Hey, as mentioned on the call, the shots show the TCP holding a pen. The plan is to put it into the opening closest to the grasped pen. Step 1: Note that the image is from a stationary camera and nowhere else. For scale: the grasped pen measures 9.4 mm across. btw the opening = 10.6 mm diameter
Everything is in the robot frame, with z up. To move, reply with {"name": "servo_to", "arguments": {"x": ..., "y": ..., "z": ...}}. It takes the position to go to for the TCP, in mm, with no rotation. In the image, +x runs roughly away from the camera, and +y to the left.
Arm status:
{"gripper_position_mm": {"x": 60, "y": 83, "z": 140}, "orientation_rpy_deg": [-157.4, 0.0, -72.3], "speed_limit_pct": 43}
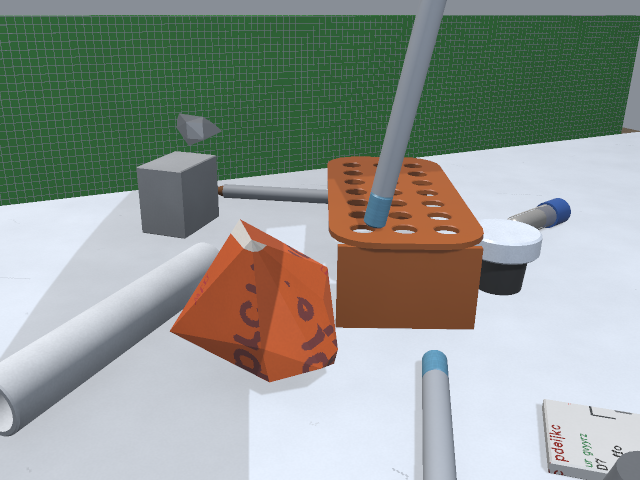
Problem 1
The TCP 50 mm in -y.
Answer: {"name": "servo_to", "arguments": {"x": 60, "y": 33, "z": 140}}
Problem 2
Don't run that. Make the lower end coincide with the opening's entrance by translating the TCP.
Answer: {"name": "servo_to", "arguments": {"x": 62, "y": 87, "z": 138}}
